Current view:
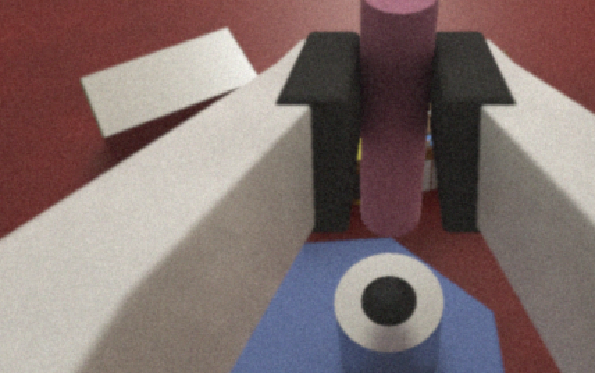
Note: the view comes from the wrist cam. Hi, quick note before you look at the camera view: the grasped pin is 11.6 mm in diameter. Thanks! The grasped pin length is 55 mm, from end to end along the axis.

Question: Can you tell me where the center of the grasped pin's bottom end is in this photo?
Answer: (390, 212)

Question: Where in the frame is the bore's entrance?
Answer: (389, 300)

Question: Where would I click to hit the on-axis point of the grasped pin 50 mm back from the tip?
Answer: (398, 14)

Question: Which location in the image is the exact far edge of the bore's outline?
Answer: (388, 275)

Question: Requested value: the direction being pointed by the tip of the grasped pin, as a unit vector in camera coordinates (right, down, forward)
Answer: [-0.03, 0.70, 0.72]

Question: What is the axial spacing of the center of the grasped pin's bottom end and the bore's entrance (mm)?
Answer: 27.0 mm

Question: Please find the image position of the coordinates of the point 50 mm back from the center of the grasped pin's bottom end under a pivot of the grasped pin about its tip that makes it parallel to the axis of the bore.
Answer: (389, 14)

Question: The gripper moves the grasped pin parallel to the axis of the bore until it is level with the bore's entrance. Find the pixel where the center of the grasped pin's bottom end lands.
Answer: (391, 284)

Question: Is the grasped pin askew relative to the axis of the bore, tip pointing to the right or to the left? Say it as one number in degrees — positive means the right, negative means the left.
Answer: -2

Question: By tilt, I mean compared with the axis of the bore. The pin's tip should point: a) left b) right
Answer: b

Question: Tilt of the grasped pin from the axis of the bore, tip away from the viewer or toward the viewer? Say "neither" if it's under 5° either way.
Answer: neither

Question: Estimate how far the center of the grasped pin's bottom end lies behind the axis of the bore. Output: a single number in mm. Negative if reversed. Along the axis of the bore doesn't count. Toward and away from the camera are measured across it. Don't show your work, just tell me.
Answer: 4.0
